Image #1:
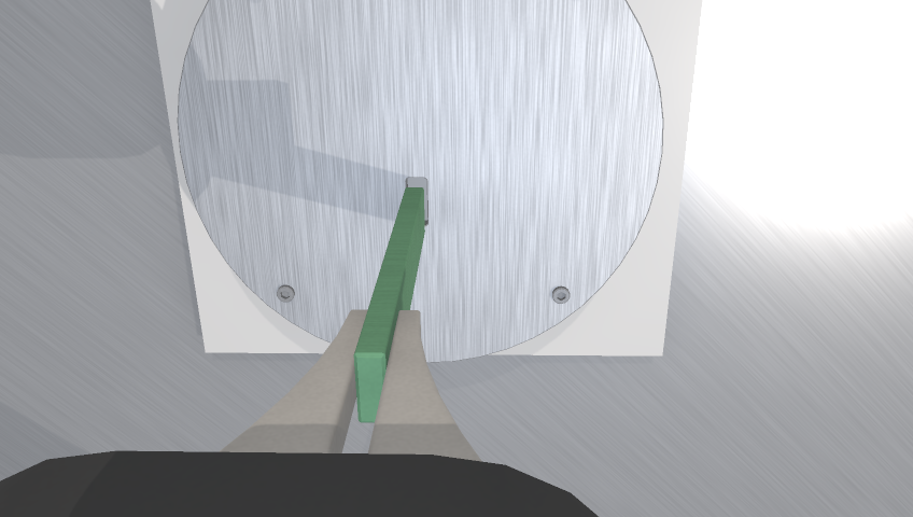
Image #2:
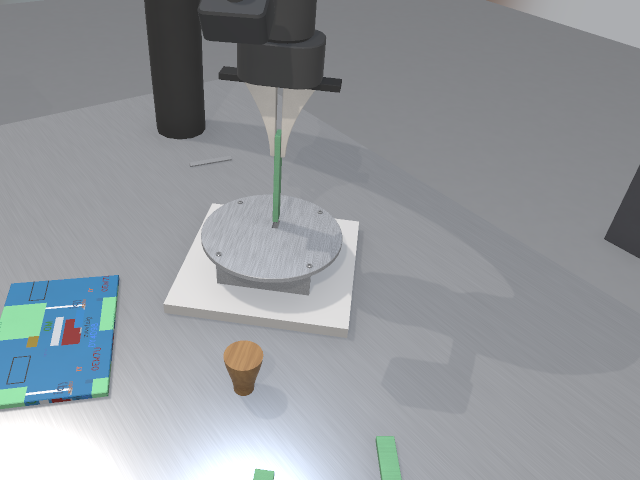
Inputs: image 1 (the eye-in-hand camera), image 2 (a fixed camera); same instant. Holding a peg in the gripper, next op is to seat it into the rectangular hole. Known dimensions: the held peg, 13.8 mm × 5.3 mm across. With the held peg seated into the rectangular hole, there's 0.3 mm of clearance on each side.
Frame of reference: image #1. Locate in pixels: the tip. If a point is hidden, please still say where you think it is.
[415, 210]

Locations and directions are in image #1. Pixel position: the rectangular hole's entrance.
[417, 202]

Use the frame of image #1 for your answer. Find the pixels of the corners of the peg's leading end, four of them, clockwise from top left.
[407, 188], [422, 188], [423, 231], [408, 231]

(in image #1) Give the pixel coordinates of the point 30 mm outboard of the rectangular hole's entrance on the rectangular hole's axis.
[407, 239]

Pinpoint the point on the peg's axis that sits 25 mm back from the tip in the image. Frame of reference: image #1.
[407, 242]

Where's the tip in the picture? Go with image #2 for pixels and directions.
[276, 218]

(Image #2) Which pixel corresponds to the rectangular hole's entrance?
[276, 223]

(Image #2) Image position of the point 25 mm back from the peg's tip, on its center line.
[276, 197]

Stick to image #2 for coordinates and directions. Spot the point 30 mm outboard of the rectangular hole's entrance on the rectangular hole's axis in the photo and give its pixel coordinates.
[276, 198]

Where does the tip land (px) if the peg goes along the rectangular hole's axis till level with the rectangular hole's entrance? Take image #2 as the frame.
[276, 223]

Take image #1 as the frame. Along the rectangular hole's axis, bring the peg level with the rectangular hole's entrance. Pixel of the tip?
[417, 203]

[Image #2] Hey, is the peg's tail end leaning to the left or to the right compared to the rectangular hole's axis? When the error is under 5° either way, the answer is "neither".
neither

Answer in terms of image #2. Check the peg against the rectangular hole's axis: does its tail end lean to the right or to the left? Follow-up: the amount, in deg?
0°

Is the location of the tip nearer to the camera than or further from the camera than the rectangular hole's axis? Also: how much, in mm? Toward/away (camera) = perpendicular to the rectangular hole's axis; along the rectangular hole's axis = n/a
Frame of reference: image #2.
0.3 mm further
